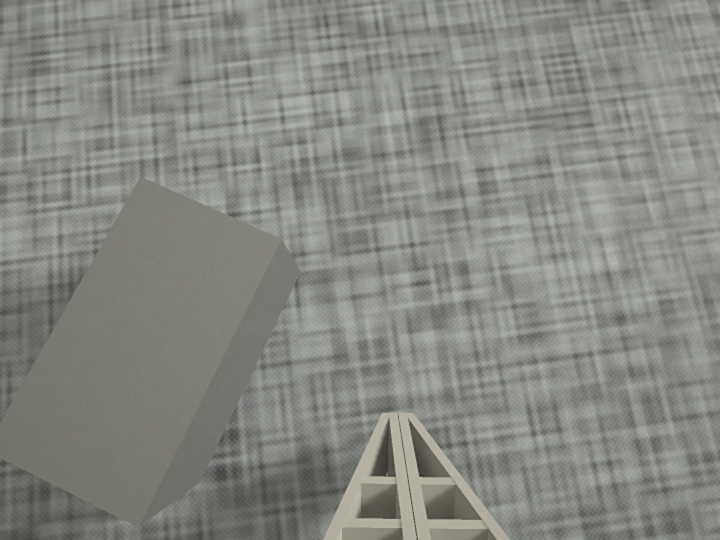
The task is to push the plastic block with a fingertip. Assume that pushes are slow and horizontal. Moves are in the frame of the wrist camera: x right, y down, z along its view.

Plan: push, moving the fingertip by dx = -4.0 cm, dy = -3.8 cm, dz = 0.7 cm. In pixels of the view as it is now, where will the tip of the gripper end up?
[236, 280]

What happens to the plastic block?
It slides, and turns counterclockwise by about 15° (seen from above).
